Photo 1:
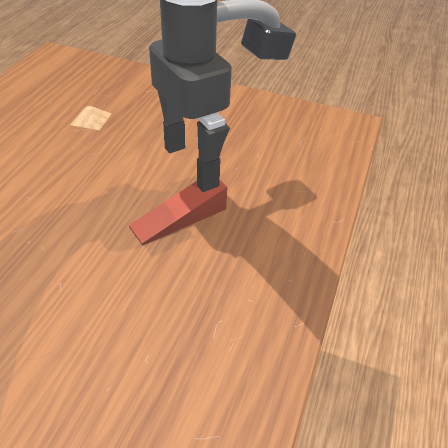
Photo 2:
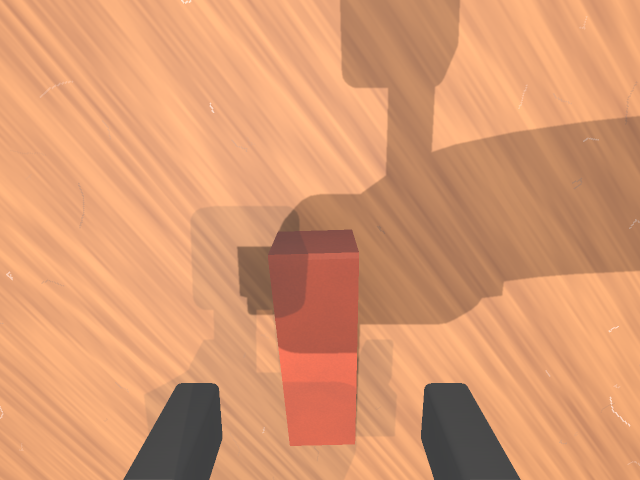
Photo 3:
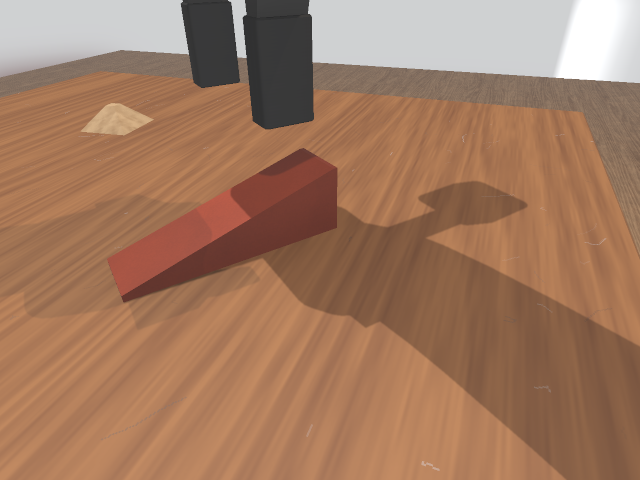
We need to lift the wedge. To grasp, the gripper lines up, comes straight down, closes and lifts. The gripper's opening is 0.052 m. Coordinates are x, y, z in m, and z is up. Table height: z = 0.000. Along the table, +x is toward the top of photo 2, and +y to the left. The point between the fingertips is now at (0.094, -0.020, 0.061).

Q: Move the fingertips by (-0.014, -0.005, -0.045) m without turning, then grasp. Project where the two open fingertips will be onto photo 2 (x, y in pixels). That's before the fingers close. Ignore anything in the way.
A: (264, 365) and (403, 365)

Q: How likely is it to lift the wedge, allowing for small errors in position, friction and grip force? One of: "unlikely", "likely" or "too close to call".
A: too close to call

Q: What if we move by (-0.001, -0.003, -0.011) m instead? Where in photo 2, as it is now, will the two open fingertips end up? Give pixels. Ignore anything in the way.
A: (241, 390) and (423, 390)

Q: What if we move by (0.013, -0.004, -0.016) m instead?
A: (245, 337) and (426, 337)
